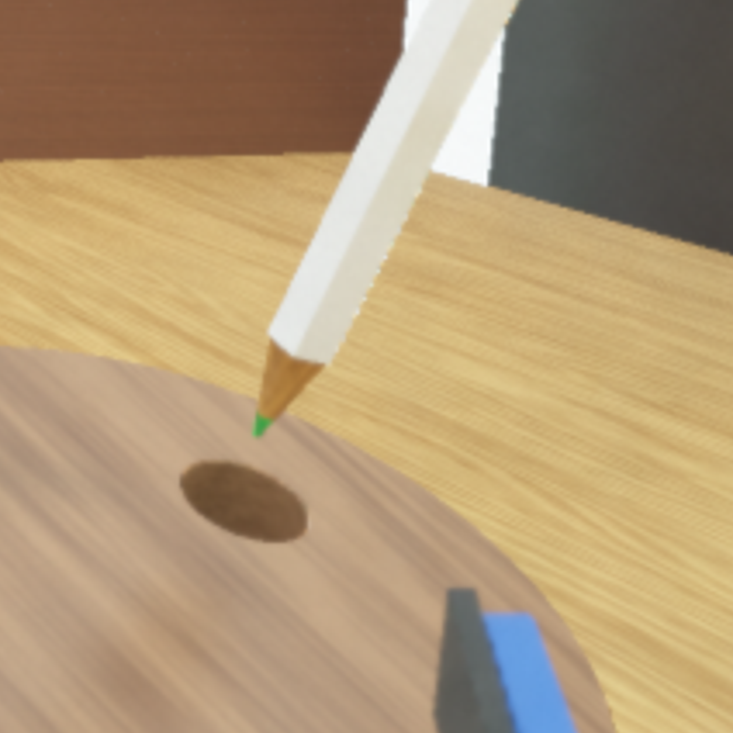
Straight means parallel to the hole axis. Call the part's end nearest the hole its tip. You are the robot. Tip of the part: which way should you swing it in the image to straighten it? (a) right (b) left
a
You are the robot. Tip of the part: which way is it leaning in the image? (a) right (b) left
b
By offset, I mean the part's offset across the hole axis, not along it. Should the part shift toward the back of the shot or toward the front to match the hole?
Toward the back
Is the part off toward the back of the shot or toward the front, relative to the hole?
Toward the front
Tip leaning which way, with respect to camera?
Away from the camera.
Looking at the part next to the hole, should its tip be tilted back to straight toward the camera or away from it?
Its tip should be tilted back toward the camera.
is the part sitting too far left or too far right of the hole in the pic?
too far left
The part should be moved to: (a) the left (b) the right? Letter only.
b
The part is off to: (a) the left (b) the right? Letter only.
a
